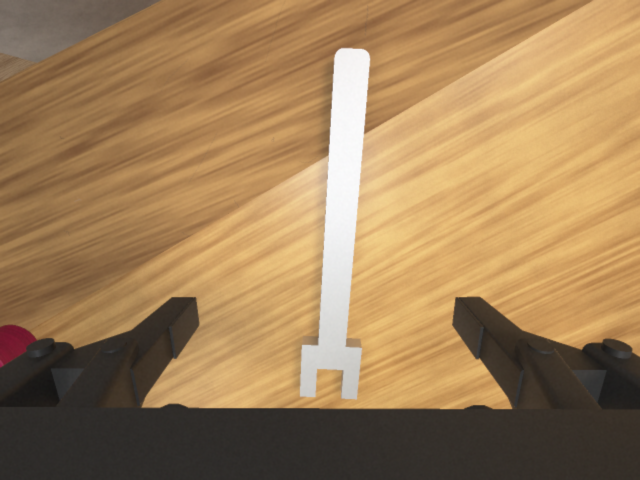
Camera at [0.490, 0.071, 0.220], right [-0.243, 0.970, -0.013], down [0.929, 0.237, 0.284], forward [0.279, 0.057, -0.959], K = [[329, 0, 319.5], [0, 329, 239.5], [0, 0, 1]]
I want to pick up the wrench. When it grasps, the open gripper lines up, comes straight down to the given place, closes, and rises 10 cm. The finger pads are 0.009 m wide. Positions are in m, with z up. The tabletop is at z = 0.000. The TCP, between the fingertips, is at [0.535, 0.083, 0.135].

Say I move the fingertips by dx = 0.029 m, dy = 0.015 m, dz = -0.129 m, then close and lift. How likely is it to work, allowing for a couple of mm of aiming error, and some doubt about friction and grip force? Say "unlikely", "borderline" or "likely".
likely
